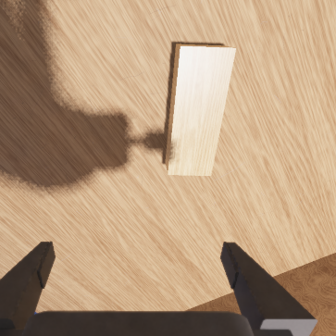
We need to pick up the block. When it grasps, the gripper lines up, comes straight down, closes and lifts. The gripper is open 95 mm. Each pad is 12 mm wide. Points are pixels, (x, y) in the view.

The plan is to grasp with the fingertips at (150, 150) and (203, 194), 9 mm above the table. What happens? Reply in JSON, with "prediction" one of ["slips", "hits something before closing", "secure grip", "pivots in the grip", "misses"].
{"prediction": "slips"}
